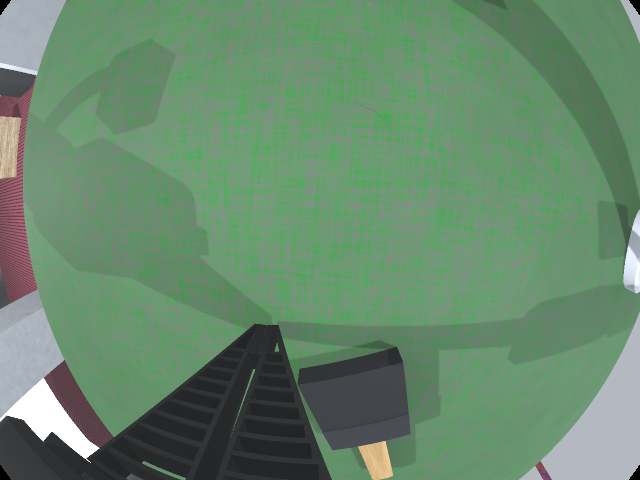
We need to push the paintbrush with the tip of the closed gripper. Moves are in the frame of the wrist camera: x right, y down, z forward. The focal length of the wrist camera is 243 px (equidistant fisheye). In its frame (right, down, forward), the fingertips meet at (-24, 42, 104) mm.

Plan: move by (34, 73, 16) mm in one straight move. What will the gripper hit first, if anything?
The paintbrush

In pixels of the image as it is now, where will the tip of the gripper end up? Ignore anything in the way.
(336, 426)

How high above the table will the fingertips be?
5 mm
